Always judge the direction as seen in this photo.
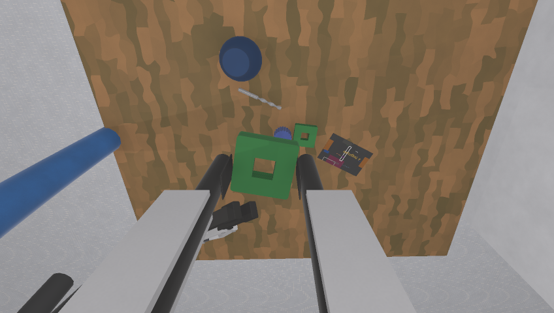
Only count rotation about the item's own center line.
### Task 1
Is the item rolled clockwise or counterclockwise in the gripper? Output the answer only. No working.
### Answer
Clockwise
